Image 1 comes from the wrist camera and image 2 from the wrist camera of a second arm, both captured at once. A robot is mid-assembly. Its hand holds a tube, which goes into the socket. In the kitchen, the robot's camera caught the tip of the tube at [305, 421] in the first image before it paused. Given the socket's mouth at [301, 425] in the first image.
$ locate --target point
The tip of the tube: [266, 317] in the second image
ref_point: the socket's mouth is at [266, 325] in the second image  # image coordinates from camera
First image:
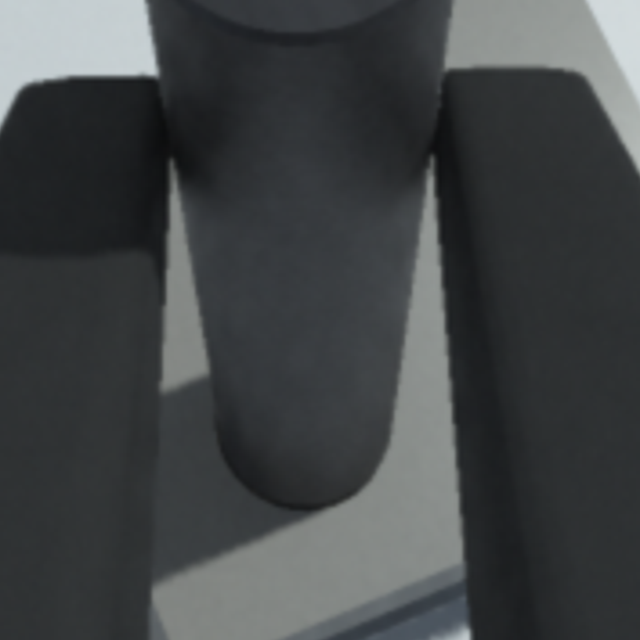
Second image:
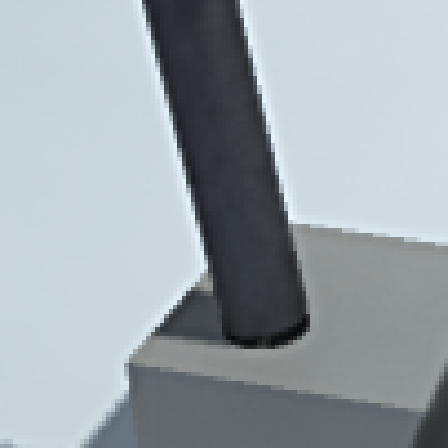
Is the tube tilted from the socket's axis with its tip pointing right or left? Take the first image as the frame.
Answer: Right

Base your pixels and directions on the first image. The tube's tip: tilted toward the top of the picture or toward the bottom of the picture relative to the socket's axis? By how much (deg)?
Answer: Down, 1 deg

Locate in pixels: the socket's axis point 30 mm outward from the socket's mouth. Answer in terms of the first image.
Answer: [416, 285]

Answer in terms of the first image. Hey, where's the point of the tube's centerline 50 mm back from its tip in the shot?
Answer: [300, 115]

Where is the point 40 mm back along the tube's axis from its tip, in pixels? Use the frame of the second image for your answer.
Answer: [192, 7]

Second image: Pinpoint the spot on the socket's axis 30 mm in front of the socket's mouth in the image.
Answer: [242, 108]

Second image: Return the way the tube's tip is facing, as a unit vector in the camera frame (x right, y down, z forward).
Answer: [0.13, 0.93, 0.35]

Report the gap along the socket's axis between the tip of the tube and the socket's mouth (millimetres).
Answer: 1 mm

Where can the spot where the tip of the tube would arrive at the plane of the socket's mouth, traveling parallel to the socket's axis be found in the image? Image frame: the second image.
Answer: [266, 325]

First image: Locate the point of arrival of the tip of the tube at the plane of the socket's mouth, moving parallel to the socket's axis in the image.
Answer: [301, 425]

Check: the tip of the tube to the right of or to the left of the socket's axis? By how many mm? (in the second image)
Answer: 0 mm
